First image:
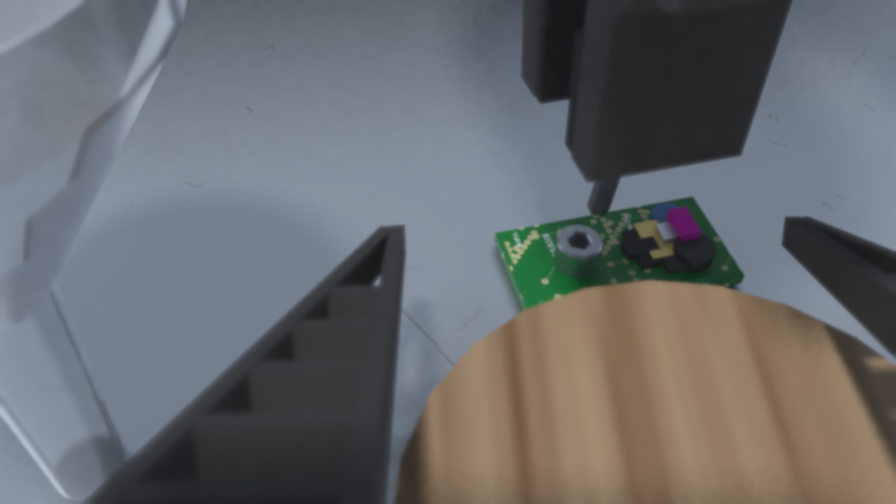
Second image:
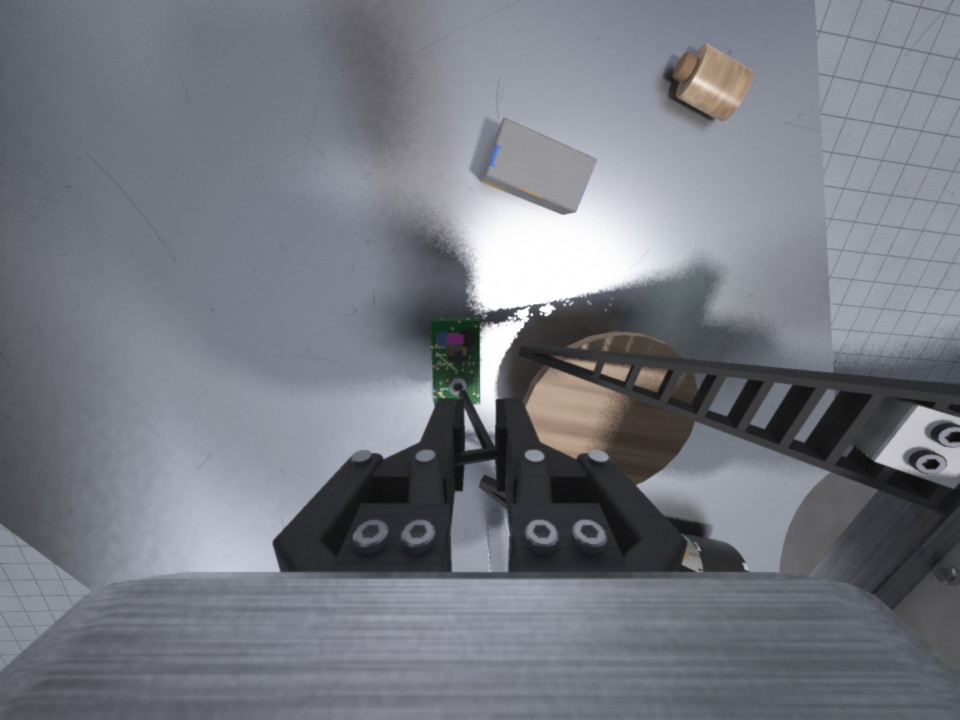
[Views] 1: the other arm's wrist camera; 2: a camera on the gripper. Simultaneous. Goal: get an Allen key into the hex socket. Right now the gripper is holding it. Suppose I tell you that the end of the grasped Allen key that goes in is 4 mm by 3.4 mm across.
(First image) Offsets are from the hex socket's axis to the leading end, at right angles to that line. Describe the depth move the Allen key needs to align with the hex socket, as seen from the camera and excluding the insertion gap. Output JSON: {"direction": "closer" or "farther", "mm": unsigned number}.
{"direction": "farther", "mm": 0.8}
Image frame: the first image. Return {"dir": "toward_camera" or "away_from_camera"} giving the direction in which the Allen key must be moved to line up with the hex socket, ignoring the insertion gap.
{"dir": "away_from_camera"}
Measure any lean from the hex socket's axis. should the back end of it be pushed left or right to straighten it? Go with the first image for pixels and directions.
left
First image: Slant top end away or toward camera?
away
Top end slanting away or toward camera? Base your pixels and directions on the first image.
toward
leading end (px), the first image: (597, 208)
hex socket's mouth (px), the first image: (579, 240)
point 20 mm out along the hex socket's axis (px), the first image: (594, 158)
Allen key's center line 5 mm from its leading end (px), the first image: (603, 191)
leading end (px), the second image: (462, 393)
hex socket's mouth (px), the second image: (458, 387)
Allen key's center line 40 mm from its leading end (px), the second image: (488, 447)
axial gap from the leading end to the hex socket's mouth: 9.4 mm
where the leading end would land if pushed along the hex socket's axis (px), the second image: (461, 384)
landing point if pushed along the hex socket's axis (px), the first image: (590, 245)
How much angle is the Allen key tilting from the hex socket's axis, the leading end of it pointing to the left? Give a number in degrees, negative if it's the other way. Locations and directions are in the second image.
10
